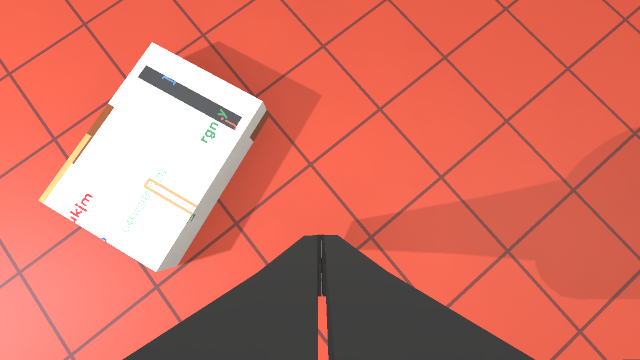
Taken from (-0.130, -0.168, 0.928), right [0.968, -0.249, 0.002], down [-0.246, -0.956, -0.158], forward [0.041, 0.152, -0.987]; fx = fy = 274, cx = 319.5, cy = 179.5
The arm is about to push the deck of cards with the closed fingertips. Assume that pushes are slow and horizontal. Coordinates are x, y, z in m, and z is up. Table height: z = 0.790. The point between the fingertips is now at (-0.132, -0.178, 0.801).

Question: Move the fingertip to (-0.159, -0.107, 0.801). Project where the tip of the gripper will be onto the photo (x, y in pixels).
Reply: (231, 116)

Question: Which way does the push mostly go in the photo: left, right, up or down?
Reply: up

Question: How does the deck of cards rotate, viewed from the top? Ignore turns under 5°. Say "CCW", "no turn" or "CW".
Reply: CCW
